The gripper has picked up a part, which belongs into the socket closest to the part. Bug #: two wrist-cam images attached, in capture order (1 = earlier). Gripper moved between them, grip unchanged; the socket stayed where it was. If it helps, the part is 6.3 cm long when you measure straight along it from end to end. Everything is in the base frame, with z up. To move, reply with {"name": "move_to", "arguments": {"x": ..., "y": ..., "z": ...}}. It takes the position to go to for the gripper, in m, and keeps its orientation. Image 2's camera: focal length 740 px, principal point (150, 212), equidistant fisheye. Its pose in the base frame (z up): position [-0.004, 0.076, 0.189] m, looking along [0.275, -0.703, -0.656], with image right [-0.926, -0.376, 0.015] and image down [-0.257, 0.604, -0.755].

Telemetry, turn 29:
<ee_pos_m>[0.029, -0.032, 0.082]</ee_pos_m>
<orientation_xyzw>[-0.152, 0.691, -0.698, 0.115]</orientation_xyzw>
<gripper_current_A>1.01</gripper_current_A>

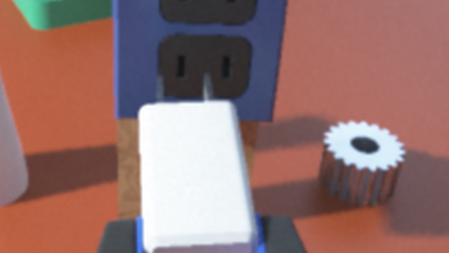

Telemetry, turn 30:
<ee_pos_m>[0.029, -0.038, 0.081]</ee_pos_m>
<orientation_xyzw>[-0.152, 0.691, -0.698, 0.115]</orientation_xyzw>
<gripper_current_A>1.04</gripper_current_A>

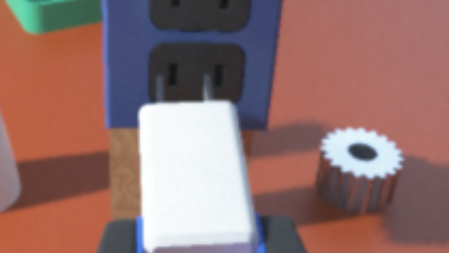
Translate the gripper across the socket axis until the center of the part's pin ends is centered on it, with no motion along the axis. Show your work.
Now at [0.029, -0.038, 0.081]
Move by [-0.004, -0.001, 0.000]
x: 0.029 - 0.004 = 0.025
y: -0.038 - 0.001 = -0.039
z: 0.081 + 0.000 = 0.081
Final answer: {"name": "move_to", "arguments": {"x": 0.025, "y": -0.039, "z": 0.081}}

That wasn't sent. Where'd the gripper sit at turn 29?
[0.029, -0.032, 0.082]

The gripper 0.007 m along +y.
{"name": "move_to", "arguments": {"x": 0.029, "y": -0.031, "z": 0.081}}
